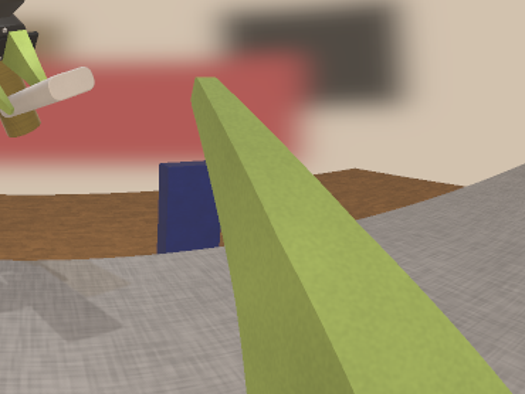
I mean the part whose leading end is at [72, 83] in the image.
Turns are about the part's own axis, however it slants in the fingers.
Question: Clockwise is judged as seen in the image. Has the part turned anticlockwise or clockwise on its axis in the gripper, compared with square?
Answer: anticlockwise
